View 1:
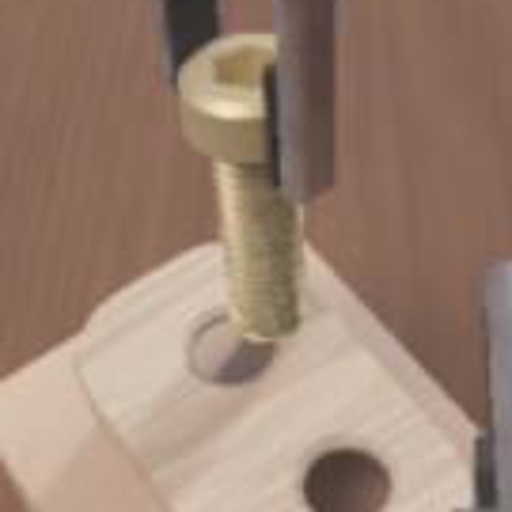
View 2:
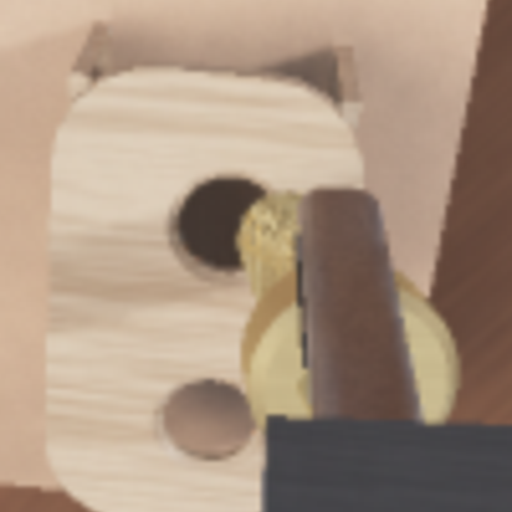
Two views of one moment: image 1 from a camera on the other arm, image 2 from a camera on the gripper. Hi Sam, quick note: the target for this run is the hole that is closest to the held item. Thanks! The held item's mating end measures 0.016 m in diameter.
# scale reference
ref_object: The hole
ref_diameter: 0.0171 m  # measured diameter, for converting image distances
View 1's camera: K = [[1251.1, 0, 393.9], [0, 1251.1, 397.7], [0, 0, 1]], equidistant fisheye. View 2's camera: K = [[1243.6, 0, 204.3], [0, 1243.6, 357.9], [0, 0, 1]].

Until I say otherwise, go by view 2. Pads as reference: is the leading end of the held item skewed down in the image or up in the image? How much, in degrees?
Can't tell exactly from this view: probably between 10° up and 19° down. I'd look again from closer, or from another side.

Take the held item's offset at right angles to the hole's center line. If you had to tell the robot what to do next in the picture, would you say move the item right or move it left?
I'd say move it left.

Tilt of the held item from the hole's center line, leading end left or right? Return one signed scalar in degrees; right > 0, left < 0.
-7

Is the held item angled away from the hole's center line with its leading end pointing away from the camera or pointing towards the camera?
away

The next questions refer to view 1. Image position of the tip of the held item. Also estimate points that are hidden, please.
x=268, y=315

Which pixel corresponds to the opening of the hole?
x=232, y=344

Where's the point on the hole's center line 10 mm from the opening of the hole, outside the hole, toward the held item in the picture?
x=227, y=316

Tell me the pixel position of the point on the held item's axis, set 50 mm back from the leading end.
x=253, y=112

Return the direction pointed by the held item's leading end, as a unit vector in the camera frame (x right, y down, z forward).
[-0.02, 0.66, 0.76]

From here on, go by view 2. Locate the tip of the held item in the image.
x=286, y=236

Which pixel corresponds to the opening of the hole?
x=229, y=229

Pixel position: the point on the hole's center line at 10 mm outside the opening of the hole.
x=226, y=256

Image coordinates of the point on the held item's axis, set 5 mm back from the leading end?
x=290, y=246

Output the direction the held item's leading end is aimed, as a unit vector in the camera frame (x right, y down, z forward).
[-0.08, -0.38, 0.92]

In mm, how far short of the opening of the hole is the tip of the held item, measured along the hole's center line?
1.5 mm

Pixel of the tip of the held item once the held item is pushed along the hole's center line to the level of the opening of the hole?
x=286, y=232

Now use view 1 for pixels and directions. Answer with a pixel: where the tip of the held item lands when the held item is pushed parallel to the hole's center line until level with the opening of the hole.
x=269, y=319
